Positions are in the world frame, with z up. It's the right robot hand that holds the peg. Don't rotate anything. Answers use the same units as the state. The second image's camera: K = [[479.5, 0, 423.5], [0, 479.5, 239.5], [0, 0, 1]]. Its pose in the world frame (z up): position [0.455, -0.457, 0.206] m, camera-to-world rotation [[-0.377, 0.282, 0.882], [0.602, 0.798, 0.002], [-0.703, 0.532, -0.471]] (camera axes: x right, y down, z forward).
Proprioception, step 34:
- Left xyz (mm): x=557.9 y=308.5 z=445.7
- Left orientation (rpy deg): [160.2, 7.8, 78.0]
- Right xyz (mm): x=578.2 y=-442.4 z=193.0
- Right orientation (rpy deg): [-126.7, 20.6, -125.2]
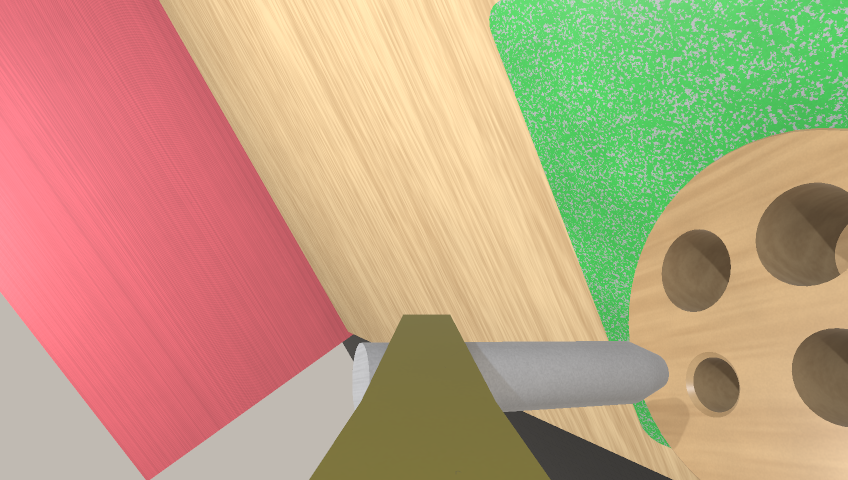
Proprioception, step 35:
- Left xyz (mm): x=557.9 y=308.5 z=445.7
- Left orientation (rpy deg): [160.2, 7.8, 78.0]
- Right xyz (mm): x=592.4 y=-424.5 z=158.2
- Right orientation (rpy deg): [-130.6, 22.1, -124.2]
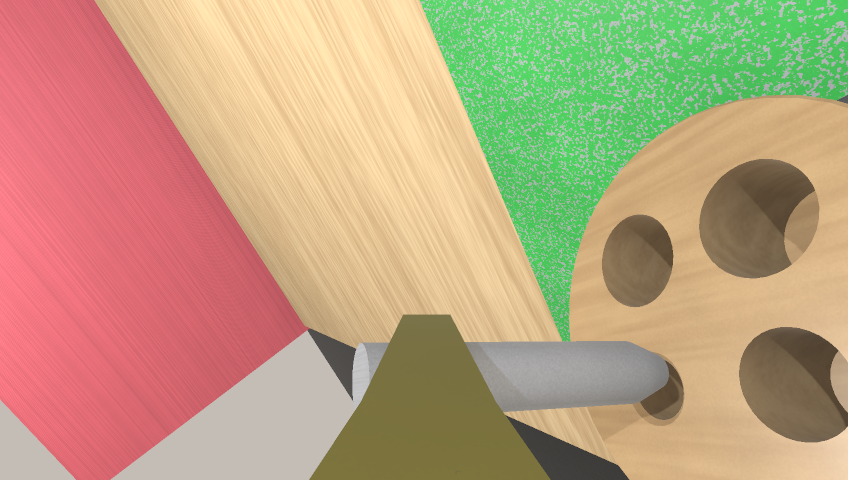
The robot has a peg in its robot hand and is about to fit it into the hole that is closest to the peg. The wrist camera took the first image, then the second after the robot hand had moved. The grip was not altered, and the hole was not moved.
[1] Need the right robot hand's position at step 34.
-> x=578.2 y=-442.4 z=193.0
